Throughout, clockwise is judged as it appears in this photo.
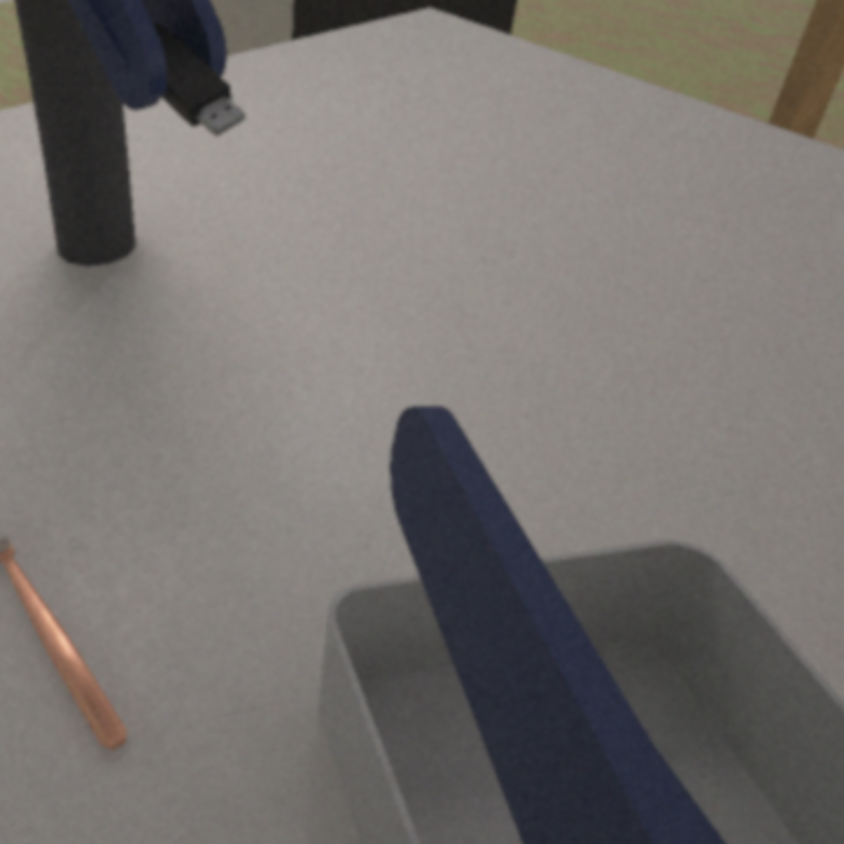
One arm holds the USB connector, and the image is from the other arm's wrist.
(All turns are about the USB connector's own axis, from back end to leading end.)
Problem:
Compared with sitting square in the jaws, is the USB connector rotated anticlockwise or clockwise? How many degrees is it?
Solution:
Anticlockwise, 16 degrees

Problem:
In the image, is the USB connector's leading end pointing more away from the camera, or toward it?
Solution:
Toward
